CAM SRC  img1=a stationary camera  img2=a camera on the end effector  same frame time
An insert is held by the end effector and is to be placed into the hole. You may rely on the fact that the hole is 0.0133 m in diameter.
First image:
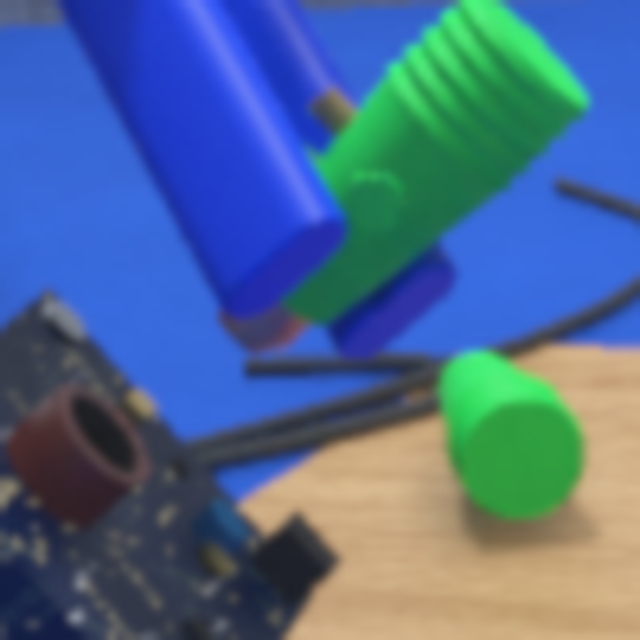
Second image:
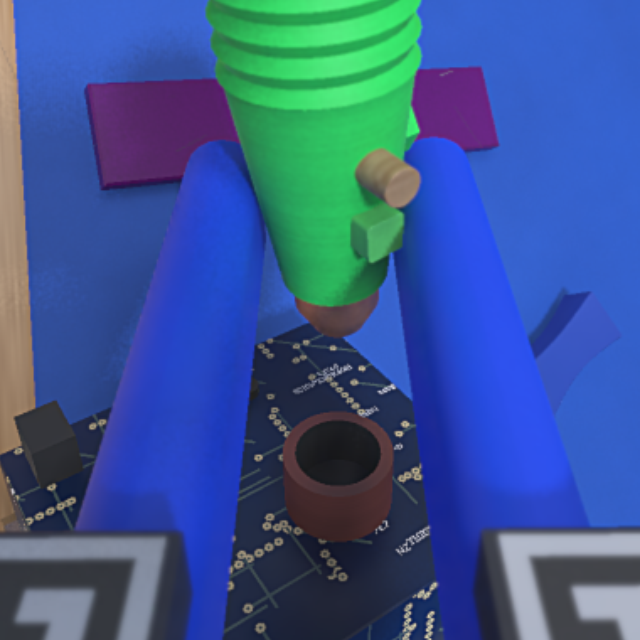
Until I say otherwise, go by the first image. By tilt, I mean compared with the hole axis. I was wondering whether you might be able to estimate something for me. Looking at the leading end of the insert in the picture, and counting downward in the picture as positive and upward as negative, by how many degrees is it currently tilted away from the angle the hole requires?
+3.3°

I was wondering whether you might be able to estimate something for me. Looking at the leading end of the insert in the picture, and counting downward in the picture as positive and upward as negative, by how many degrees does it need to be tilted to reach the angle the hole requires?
-3.3°

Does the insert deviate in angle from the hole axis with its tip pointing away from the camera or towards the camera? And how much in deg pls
towards, 5.9 deg

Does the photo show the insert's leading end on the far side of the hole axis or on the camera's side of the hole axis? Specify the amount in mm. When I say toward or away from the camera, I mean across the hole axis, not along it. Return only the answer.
camera's side, 1.3 mm

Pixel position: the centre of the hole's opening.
[104, 433]

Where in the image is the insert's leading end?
[237, 334]

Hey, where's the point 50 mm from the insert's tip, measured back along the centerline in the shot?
[502, 77]

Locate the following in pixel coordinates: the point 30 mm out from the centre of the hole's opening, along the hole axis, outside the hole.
[262, 296]

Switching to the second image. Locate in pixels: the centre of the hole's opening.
[338, 451]

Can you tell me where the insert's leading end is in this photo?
[338, 318]

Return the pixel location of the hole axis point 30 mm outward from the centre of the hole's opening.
[337, 295]

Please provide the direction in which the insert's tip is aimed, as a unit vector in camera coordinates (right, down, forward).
[0.07, 0.79, 0.60]

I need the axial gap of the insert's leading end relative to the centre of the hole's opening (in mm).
24.4 mm

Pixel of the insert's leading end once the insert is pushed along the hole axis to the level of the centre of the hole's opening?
[339, 441]

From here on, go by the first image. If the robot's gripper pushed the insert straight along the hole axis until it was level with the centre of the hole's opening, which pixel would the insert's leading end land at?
[109, 445]
